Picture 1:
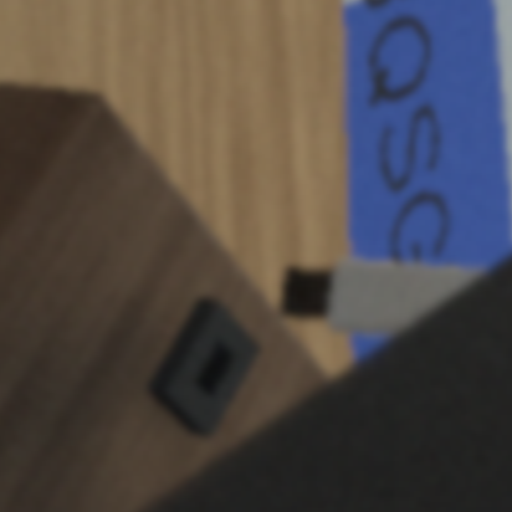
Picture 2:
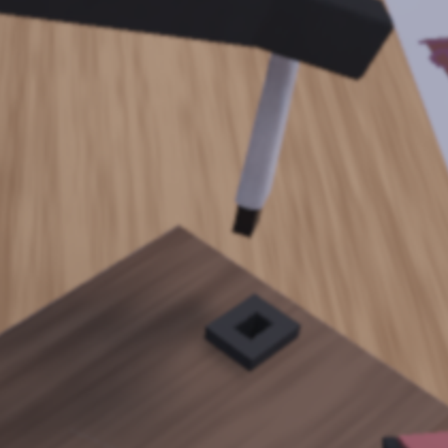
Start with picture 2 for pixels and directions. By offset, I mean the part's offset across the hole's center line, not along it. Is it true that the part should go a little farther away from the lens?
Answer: No
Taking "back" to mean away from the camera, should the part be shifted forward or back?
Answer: forward
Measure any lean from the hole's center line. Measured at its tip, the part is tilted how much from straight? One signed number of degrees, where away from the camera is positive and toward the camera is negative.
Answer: -5°
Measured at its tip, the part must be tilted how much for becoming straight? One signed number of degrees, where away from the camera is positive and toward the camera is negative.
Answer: +5°
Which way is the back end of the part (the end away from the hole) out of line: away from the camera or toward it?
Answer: Away from the camera
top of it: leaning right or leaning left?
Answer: right
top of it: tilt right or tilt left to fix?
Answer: left
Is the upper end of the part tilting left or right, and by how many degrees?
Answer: Right, 4 degrees
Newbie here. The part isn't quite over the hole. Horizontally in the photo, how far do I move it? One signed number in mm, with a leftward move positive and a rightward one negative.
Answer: -3 mm
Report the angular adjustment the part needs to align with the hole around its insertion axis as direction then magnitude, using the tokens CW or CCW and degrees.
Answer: CW 26
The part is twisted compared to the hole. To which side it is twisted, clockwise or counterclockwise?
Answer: Counterclockwise
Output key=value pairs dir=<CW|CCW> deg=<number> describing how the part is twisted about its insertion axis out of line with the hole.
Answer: dir=CCW deg=26
